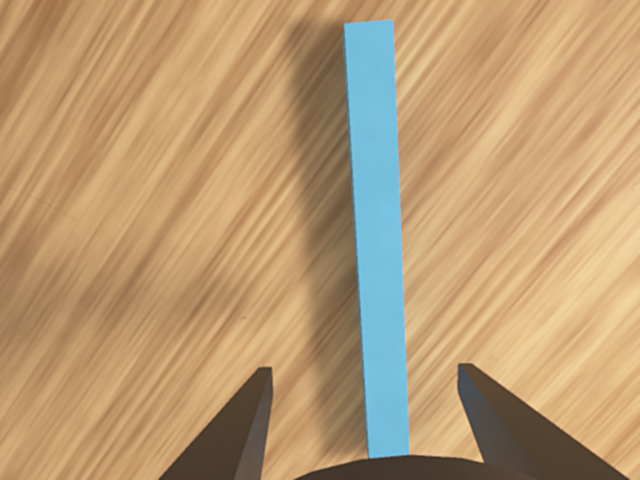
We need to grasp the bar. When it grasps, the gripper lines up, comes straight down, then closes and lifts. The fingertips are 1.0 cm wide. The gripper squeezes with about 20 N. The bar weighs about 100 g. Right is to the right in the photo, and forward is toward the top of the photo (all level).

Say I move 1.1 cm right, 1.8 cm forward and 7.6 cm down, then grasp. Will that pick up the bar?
Yes

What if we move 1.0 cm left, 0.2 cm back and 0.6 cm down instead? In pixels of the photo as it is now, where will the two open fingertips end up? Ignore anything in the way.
(245, 377) and (423, 373)

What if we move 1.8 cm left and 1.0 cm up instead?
(212, 394) and (406, 391)

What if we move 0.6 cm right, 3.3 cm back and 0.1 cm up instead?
(291, 469) and (469, 467)

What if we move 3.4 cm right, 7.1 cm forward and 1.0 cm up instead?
(386, 163) and (606, 157)

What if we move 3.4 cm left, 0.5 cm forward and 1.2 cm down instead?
(177, 349) and (350, 346)

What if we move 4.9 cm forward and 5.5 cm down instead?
(284, 205) and (431, 202)

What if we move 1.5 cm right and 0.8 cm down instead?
(319, 368) and (496, 365)
